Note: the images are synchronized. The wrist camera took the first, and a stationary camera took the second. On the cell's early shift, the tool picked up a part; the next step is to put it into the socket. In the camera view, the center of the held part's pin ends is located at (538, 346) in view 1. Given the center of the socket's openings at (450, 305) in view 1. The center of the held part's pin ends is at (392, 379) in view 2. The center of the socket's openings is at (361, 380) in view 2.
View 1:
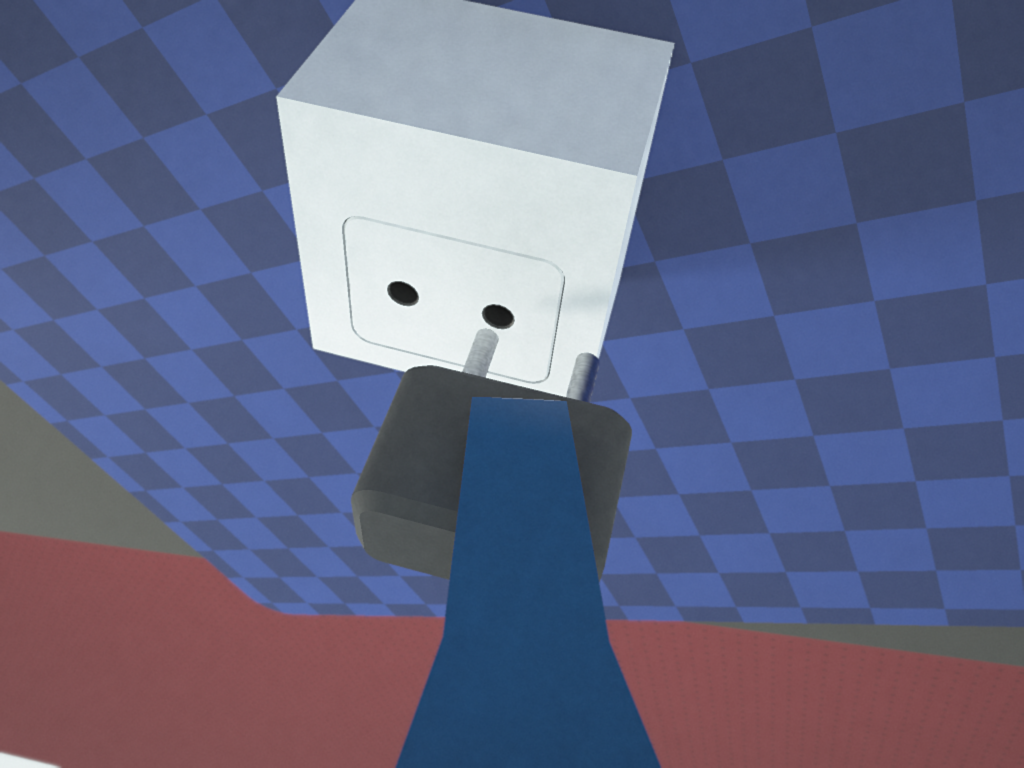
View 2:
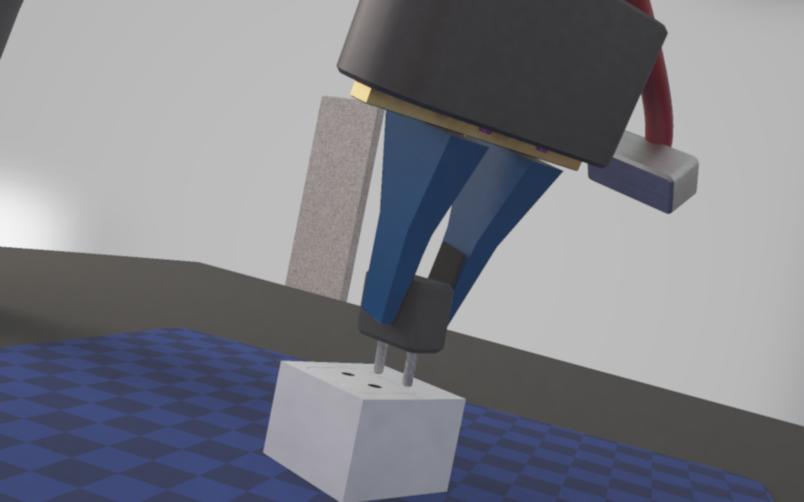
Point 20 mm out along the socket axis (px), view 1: (416, 381)
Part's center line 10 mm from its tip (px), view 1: (525, 388)
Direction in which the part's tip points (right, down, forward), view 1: [0.25, -0.76, 0.60]
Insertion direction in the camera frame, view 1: [0.25, -0.73, 0.64]
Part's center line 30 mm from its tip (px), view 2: (404, 310)
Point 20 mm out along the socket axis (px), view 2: (370, 336)
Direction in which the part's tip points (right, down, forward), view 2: [-0.17, 0.98, 0.08]
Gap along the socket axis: 5.6 mm
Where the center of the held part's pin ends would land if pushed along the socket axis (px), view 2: (389, 392)
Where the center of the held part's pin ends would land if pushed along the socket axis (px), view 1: (545, 325)
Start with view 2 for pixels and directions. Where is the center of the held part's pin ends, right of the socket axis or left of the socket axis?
Right
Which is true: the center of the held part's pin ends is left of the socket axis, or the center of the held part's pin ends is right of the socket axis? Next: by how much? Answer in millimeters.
Right, 13.1 mm
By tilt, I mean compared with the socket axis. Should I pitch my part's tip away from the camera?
No.
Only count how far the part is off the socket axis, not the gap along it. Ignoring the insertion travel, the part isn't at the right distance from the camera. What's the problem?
It's too close to the camera.
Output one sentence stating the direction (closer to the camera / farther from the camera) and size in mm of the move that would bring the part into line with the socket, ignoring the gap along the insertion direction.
Move it 13.2 mm farther from the camera.
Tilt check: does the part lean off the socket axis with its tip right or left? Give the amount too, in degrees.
Right, 2°
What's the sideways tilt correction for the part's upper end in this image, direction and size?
Right, 2°
